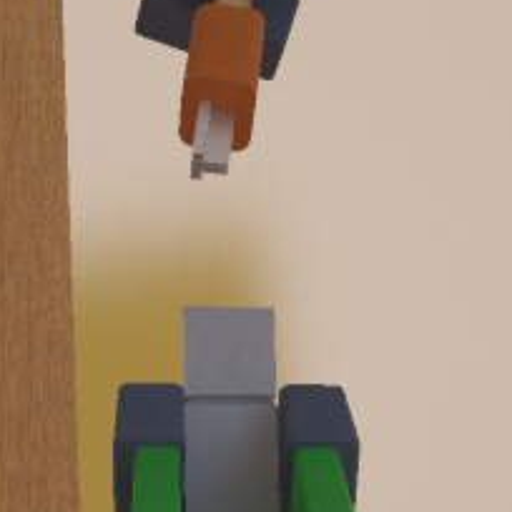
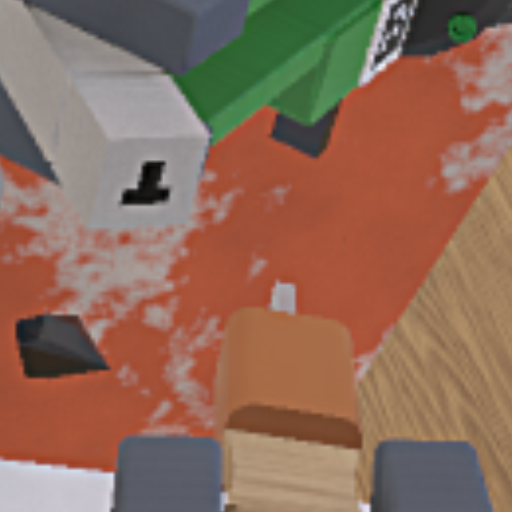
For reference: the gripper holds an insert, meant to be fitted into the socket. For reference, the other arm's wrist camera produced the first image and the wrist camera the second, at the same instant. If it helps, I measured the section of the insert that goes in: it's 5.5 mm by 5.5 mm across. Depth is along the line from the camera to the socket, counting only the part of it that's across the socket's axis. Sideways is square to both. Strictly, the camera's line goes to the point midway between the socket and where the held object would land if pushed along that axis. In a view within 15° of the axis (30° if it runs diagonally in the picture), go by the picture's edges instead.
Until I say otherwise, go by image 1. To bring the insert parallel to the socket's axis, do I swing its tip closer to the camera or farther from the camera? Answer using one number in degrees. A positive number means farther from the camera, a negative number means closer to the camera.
+26
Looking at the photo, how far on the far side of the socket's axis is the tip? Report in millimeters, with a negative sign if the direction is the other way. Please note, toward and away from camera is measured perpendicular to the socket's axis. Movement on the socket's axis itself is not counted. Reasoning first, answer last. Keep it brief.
Image 1: tip at (209, 167), socket at (225, 318)
Image 2: tip at (280, 303), socket at (149, 183)
Let g be the gap along the axis, d the offset away from image 1's camera, and s the offset to the right in image 1
s ≈ -2.1 mm
In image 1 it looks 22.0 mm out along the axis: 0.97 g - 0.26 d = 22.0
In image 2 it looks 5.2 mm across the axis (right is positive): -0.75 d + 0.66 s = 5.2
Solving: g = 20.3 mm, d = -8.8 mm
=> -8.8
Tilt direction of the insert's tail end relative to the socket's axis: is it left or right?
Right
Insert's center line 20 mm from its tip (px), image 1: (221, 82)
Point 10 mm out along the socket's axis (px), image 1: (224, 254)
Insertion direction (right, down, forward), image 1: [0.01, 0.97, -0.26]
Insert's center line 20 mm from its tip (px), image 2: (285, 398)
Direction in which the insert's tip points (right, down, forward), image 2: [-0.03, -0.51, 0.86]
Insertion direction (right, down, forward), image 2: [-0.42, -0.64, 0.65]
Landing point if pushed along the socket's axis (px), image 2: (209, 197)
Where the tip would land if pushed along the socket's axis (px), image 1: (211, 302)
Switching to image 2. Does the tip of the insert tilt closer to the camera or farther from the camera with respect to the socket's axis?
Farther
